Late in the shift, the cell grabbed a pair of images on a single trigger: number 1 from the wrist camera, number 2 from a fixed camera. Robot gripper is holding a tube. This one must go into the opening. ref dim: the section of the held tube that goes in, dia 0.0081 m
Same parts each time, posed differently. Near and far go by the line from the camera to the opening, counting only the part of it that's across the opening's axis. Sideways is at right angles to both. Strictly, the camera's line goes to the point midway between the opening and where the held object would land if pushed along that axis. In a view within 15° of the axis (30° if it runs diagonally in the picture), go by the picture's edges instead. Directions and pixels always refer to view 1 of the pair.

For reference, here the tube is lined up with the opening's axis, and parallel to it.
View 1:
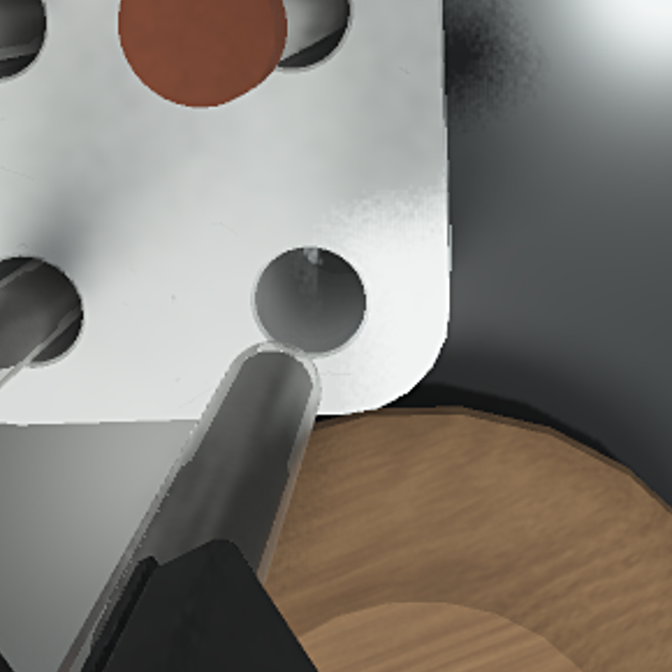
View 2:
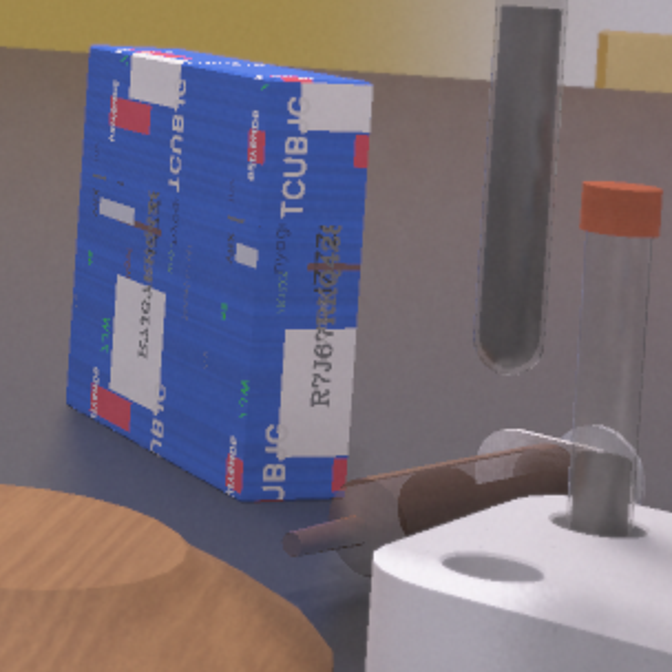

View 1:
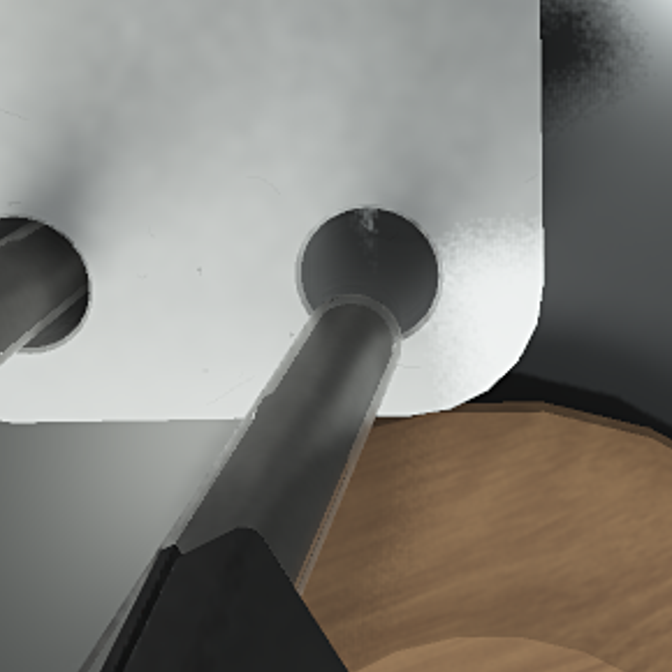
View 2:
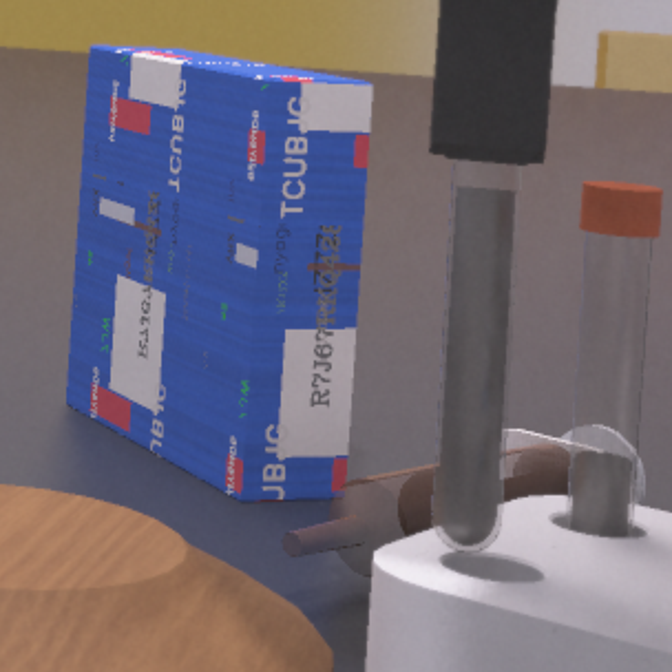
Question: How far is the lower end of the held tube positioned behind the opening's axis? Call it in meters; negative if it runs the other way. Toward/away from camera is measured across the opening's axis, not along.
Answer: 0.0041
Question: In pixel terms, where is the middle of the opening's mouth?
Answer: (369, 276)
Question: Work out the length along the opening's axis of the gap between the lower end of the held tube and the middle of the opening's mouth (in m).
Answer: 0.0006
